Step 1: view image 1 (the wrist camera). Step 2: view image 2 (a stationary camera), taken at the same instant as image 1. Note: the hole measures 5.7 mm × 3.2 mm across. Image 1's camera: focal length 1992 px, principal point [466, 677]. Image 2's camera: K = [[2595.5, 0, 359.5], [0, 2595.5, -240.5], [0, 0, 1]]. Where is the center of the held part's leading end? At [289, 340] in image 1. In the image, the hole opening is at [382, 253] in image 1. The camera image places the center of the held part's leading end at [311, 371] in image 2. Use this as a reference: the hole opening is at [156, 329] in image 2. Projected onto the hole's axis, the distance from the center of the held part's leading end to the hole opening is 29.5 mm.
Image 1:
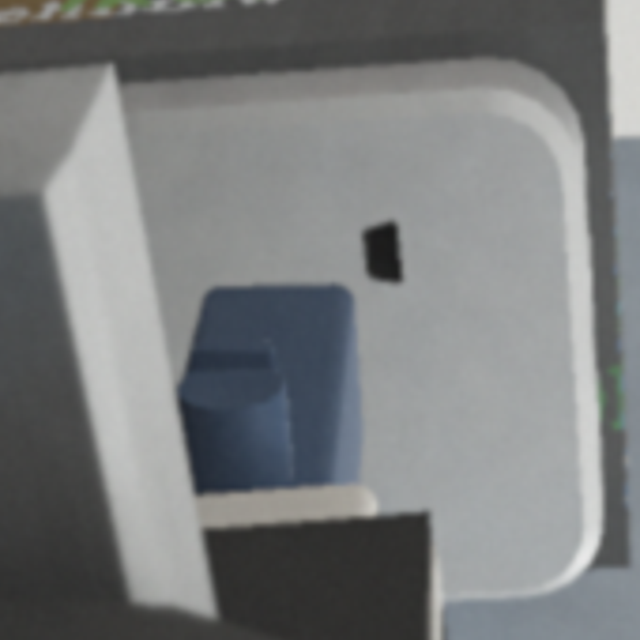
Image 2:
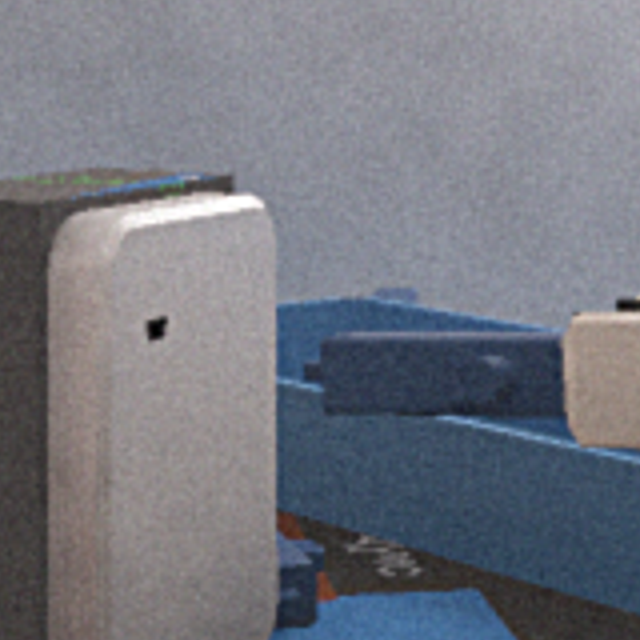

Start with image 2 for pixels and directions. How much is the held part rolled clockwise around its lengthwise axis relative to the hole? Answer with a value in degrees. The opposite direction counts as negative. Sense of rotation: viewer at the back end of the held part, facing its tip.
+4
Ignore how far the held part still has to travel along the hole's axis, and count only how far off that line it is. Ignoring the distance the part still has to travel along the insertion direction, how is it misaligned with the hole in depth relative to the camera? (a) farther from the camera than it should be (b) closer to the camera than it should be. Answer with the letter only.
b
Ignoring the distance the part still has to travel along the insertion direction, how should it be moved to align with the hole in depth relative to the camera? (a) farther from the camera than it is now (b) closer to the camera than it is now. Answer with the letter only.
a
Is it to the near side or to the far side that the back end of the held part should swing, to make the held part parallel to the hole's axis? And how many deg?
near side, 1°
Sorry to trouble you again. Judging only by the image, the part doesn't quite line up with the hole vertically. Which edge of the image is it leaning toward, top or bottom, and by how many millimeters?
Bottom, 4.0 mm
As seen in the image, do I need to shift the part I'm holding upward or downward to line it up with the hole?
upward
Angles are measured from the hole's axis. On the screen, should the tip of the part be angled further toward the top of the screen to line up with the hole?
Yes
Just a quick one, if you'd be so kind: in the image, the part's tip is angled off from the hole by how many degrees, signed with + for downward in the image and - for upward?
+4°
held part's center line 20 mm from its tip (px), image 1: [266, 477]
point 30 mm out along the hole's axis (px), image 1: [342, 406]
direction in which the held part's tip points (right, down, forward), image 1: [0.00, -0.57, 0.82]
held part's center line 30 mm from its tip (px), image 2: [507, 374]
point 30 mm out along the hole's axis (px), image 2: [333, 343]
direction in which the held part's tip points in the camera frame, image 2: [-0.88, 0.10, 0.46]
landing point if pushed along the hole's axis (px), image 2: [137, 356]
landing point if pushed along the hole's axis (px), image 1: [337, 197]
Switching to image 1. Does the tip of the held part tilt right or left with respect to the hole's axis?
left
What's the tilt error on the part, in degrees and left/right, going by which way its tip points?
4° left
